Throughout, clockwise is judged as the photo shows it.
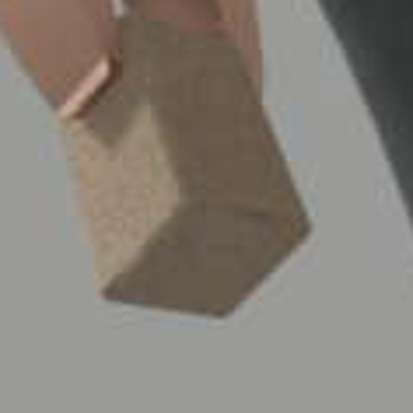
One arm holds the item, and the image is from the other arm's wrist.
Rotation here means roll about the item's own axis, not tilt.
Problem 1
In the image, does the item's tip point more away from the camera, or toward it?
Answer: Toward
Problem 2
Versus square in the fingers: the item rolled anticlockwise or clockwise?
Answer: Anticlockwise
